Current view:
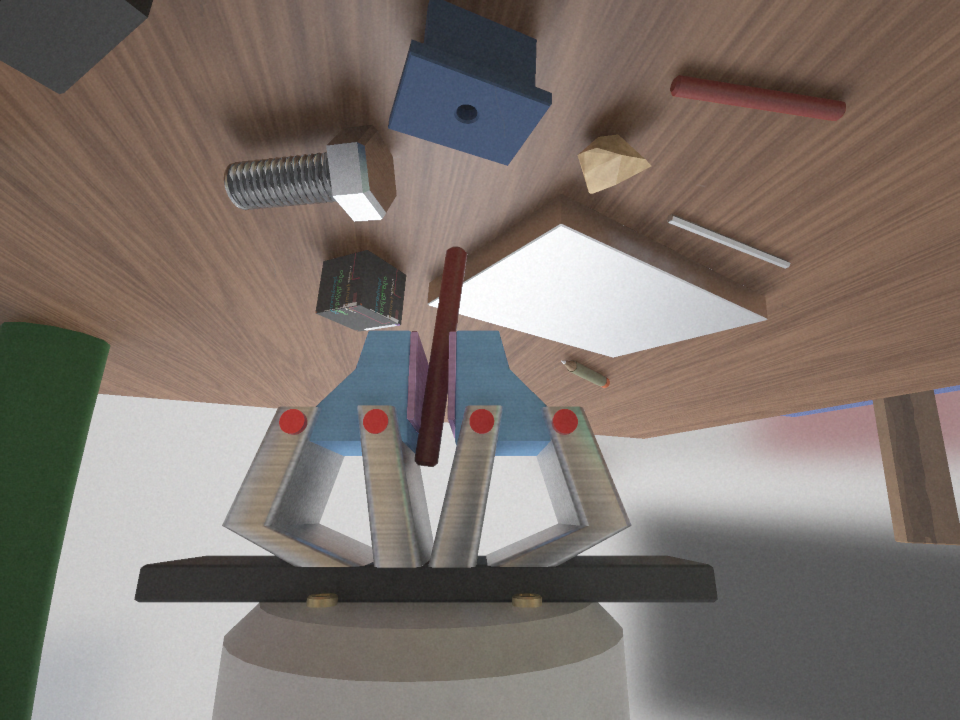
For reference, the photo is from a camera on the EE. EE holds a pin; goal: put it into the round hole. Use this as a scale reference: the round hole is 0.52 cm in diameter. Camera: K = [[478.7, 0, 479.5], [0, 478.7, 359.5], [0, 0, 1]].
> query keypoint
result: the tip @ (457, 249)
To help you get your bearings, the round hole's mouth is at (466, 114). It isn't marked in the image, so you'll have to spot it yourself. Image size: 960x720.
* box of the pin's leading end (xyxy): [450, 246, 464, 253]
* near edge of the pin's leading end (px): (457, 246)
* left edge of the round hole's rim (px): (456, 113)
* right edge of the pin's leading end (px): (464, 250)
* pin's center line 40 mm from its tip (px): (432, 420)
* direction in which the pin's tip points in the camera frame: [0.12, -0.96, 0.25]
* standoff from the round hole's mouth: 35.8 mm
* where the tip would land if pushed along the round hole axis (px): (466, 121)
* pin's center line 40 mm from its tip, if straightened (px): (444, 421)
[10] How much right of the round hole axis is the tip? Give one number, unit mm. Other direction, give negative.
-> 0.2
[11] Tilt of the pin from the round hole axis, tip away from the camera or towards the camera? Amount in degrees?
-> towards, 0.8 deg
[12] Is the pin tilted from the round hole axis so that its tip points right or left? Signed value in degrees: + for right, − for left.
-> 3.6
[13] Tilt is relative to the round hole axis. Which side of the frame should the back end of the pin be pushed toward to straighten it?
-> Right
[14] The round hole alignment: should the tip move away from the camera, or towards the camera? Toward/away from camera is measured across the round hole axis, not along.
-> towards
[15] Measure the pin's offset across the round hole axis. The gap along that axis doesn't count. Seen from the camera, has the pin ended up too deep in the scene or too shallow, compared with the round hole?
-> Too deep
